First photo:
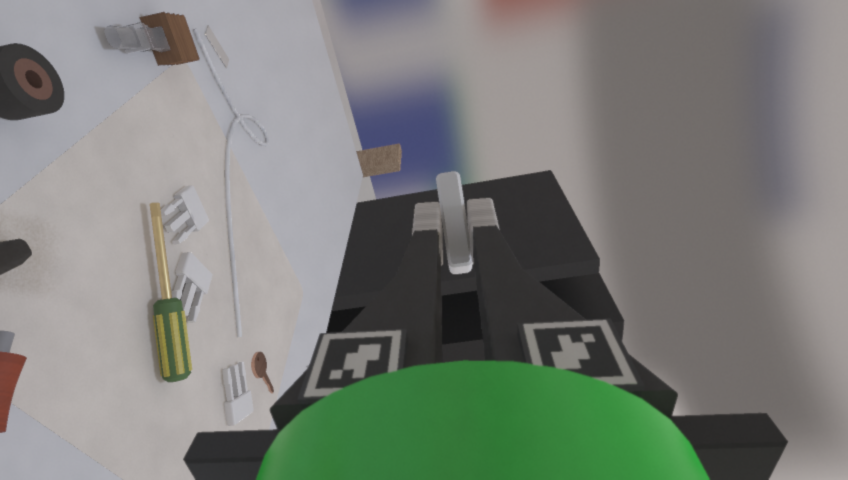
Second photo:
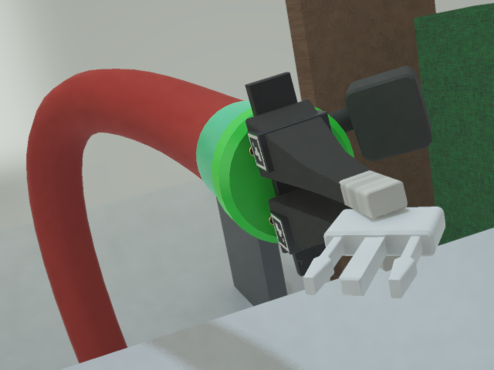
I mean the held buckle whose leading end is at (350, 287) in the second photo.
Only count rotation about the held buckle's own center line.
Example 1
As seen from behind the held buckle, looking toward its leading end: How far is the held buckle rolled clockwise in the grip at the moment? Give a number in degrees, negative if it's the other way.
-4.6
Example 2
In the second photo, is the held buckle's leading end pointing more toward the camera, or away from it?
Toward
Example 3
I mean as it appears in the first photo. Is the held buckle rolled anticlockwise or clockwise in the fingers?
Anticlockwise
